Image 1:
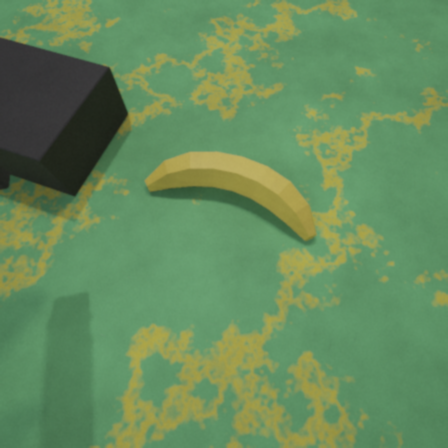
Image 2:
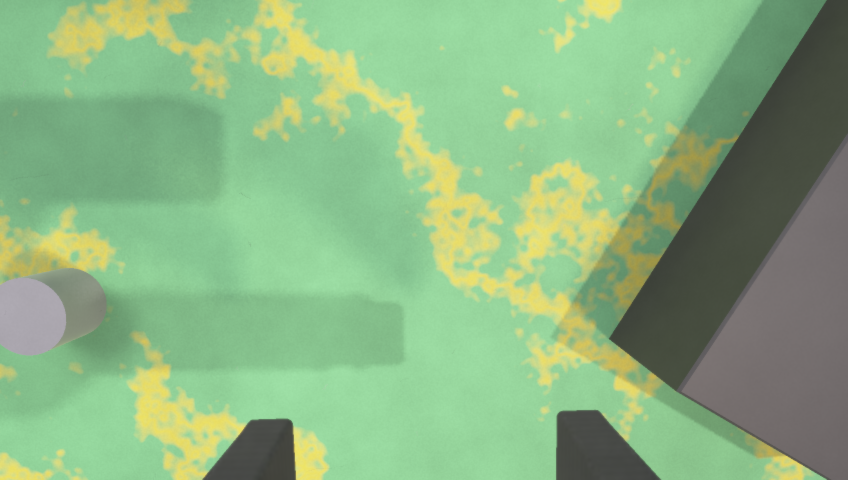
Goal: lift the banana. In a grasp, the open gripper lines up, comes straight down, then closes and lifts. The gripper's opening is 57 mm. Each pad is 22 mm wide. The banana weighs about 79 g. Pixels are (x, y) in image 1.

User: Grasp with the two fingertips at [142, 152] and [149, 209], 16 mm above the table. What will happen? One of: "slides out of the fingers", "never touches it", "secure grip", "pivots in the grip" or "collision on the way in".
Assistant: slides out of the fingers
